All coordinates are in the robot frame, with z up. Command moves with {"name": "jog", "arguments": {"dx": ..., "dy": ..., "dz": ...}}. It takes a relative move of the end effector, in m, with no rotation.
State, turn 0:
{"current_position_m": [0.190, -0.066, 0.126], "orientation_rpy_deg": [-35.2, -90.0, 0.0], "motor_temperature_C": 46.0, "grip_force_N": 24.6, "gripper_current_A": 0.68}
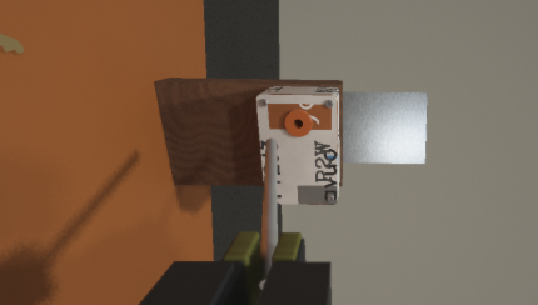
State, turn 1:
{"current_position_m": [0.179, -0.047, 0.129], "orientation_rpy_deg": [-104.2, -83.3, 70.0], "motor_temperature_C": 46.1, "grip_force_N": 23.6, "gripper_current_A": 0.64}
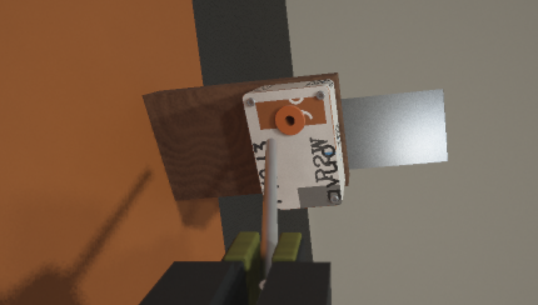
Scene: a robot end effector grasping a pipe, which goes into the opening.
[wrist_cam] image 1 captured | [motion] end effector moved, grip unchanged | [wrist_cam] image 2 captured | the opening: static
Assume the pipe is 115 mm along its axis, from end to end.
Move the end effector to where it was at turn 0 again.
{"name": "jog", "arguments": {"dx": 0.011, "dy": -0.019, "dz": -0.003}}
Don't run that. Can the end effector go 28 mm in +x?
{"name": "jog", "arguments": {"dx": 0.028, "dy": 0.000, "dz": 0.000}}
